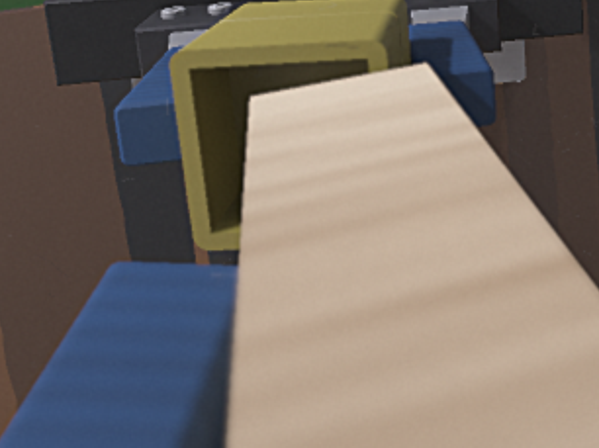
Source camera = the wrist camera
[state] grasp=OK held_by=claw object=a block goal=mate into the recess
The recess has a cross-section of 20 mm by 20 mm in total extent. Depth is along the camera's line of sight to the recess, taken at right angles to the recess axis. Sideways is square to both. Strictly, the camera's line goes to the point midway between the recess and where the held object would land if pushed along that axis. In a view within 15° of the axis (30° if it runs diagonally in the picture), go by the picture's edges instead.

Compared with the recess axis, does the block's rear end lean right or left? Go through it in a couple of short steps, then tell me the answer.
Tip at (353, 160)
30 mm back along its center line: (401, 330)
If it were straight, that would be at (281, 348)
The difference has a component of 100.6 px right
At about 14.65 px/mm, that's 100.6 / 14.65 = 6.9 mm
Its rear end leans asin(6.9 / 30) = 13° that way, so its tip points left
=> right

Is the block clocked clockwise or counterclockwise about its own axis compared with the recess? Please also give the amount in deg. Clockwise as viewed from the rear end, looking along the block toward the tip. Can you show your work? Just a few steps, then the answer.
Across its tip, its midline runs from (265, 180) to (436, 142)
Matched to the recess, that would run from (264, 175) to (437, 147)
So it's rolled about 3° counterclockwise
=> 3° counterclockwise

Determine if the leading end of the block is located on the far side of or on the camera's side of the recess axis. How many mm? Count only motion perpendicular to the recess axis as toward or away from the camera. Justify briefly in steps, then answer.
Tip at (353, 160), recess at (287, 148)
Gap along the axis ≈ 5.5 mm
Pushed straight in, it lands at (361, 140)
Its miss has a component of 38.5 px towards the camera
Scale that way ≈ 8.29 px/mm
Offset = 38.5 / 8.29 = 4.6 mm
=> 4.6 mm to the camera's side

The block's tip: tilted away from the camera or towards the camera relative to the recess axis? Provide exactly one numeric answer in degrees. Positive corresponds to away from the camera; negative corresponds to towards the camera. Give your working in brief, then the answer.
Tip at (353, 160)
30 mm back along its center line: (401, 330)
If it were straight, that would be at (281, 348)
The difference has a component of 54.8 px towards the camera
At about 13.32 px/mm, that's 54.8 / 13.32 = 4.1 mm
Its rear end leans asin(4.1 / 30) = 8° that way, so its tip points away from the camera
=> 8

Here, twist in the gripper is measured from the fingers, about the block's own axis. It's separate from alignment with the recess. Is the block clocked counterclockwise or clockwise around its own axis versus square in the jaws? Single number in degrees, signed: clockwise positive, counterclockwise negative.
-9
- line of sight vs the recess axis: 27°
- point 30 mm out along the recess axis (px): (188, 310)
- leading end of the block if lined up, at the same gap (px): (274, 169)
